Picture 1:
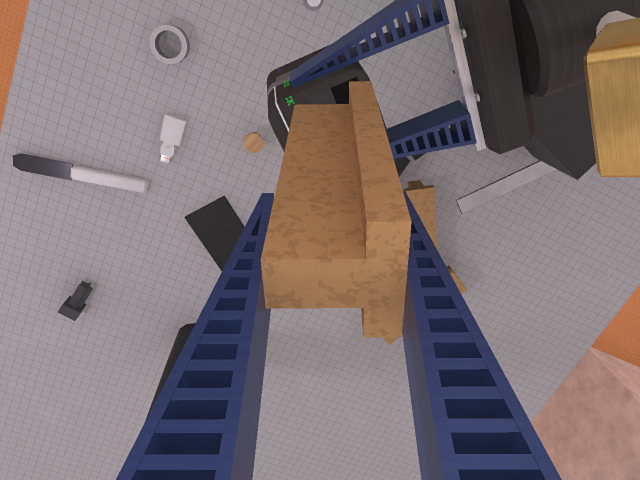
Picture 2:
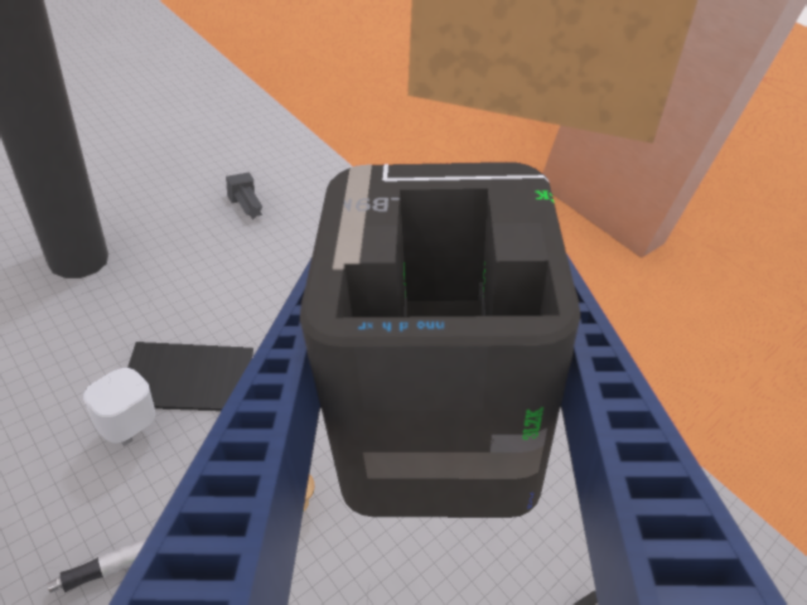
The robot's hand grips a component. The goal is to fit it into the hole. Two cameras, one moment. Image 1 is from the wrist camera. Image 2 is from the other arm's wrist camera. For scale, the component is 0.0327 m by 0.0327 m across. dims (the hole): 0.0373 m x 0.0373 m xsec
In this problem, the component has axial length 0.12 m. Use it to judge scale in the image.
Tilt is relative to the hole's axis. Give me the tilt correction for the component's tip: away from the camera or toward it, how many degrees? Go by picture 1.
Toward the camera, 5°

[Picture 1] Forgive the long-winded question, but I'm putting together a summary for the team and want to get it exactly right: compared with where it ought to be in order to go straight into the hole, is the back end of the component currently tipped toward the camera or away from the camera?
Toward

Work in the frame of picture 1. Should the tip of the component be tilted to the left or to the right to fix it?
The tip should be tilted to the left.

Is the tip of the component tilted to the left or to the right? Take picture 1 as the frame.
The tip is tilted to the right.

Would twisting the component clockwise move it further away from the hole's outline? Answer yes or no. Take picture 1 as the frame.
Yes

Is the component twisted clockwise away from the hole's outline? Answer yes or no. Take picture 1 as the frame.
Yes

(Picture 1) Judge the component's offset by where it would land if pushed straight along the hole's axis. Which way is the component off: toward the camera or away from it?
Toward the camera, 15.7 mm.
